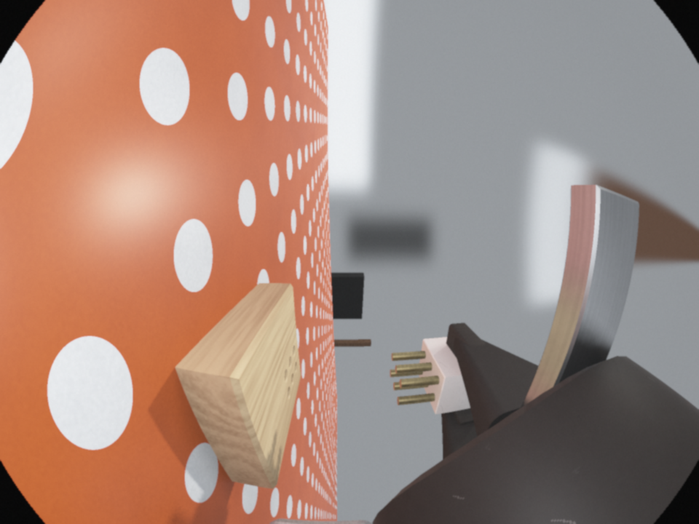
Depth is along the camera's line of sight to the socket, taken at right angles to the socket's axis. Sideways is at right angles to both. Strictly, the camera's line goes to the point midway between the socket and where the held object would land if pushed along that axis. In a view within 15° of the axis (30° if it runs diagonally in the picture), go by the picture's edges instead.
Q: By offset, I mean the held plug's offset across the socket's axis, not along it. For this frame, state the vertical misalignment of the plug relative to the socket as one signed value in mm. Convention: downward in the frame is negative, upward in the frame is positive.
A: -2.8 mm
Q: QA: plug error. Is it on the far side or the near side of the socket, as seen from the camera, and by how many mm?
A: Near side, 3.6 mm
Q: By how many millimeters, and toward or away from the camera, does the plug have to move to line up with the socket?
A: 3.6 mm away from the camera.
